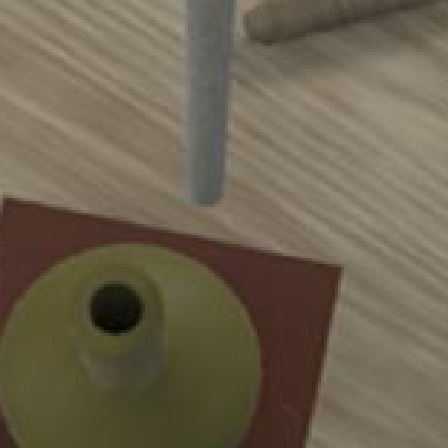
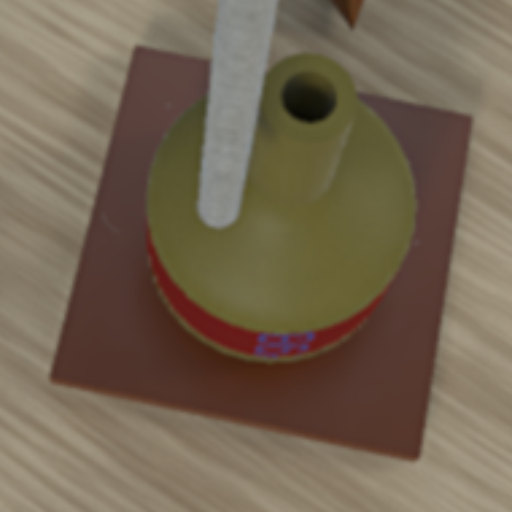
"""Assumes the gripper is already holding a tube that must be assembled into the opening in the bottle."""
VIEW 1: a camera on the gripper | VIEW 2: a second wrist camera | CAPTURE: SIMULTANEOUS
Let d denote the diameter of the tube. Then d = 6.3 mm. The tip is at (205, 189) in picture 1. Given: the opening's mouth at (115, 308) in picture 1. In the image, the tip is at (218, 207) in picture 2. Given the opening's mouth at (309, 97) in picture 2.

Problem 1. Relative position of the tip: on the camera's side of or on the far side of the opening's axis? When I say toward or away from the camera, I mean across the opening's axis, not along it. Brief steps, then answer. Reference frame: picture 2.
Picture 2: tip at (218, 207), opening at (309, 97)
Picture 1: tip at (205, 189), opening at (115, 308)
Let g be the gap along the axis, d the offset away from picture 2's camera, and s the offset to the right in picture 2
s ≈ -10.2 mm
In picture 2 it looks -19.7 mm out along the axis: 0.42 g + 0.91 d + 0.05 s = -19.7
In picture 1 it looks 16.5 mm out along the axis: 0.26 g - 0.88 d + 0.4 s = 16.5
Solving: g = 3.0 mm, d = -22.5 mm
Final answer: camera's side
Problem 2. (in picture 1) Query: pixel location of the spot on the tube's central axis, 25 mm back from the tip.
(206, 133)
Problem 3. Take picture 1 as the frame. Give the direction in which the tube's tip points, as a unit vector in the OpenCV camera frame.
[-0.01, 0.20, 0.98]
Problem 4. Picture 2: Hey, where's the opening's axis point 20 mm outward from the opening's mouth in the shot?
(324, 41)
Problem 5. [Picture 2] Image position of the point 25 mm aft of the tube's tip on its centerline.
(227, 147)
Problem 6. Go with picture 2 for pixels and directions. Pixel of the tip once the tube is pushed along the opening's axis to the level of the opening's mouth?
(217, 213)
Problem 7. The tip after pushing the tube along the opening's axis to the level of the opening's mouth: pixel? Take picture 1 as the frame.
(205, 194)
